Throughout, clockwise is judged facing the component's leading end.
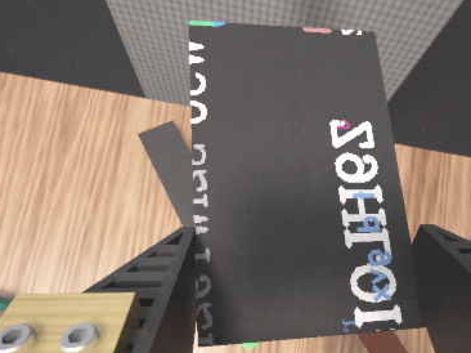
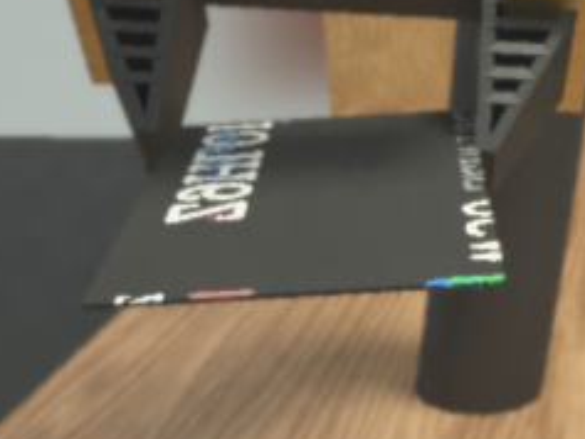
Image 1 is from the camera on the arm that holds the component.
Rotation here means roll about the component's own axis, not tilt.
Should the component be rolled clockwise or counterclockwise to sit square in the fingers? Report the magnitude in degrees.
5.9° clockwise
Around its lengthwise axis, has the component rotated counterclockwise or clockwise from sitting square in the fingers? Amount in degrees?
5.9° counterclockwise
